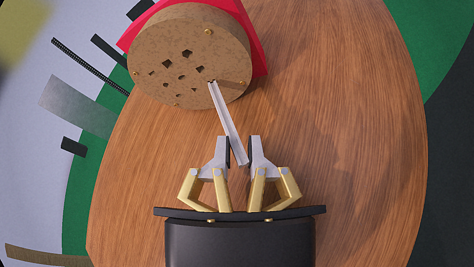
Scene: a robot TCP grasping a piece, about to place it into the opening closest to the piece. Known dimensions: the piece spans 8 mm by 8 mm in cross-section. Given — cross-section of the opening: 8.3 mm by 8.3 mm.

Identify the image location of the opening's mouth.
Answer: [212, 82]
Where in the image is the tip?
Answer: [212, 84]
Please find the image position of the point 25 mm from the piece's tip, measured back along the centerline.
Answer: [219, 102]
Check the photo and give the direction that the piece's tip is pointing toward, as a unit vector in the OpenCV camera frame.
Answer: [-0.35, -0.82, 0.45]
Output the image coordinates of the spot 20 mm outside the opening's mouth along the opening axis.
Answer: [211, 98]
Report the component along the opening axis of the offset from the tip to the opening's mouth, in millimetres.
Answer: 5.0
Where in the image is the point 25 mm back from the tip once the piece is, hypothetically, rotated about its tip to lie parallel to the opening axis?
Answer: [210, 105]
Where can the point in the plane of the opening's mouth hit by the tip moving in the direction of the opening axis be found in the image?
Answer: [212, 80]
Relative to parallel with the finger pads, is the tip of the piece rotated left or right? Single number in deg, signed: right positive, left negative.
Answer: -20
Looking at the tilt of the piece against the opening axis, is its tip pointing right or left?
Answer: left
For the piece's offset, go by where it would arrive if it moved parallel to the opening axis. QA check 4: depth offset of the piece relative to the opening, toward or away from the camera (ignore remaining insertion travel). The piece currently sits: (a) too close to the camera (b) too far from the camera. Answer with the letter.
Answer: a
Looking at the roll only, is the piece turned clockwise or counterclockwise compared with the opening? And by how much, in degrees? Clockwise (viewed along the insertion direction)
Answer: Can't tell exactly from this view: probably between 45° clockwise and 0°. I'd look again from closer, or from another side.
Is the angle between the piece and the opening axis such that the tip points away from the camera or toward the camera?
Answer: away
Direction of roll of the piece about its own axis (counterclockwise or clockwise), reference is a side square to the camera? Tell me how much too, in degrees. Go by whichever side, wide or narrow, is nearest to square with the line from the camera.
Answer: Hard to tell from this view: somewhere between 26° clockwise and 19° counterclockwise. I'd look again from closer, or from another side.
